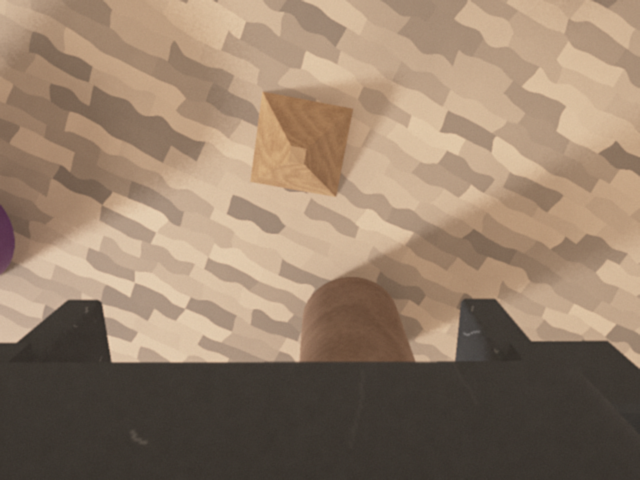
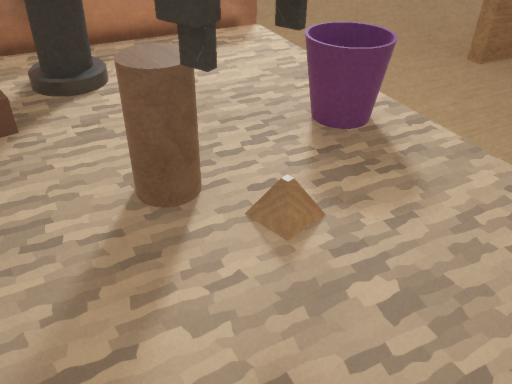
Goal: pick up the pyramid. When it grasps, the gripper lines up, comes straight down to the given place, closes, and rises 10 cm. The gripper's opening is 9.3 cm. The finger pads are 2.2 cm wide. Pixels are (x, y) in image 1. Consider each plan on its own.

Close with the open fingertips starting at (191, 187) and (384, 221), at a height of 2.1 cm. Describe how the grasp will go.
The fingers miss it, and close on air.

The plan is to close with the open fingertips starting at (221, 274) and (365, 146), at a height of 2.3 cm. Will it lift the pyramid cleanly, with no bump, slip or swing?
No.
